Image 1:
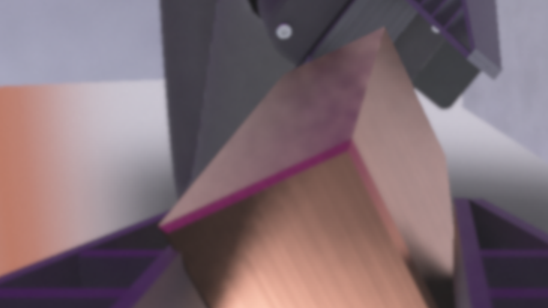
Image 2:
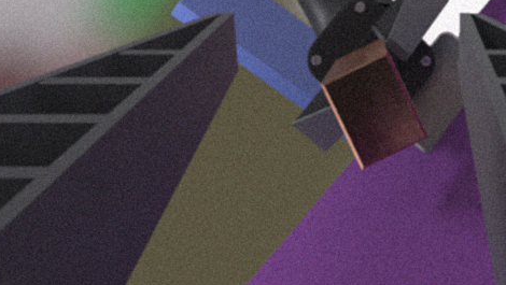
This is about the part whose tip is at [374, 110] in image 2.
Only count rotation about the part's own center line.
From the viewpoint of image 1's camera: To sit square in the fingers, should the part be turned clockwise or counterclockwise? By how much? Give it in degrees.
25° clockwise
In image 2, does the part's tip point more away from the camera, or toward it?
Toward
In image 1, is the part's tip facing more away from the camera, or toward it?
Away
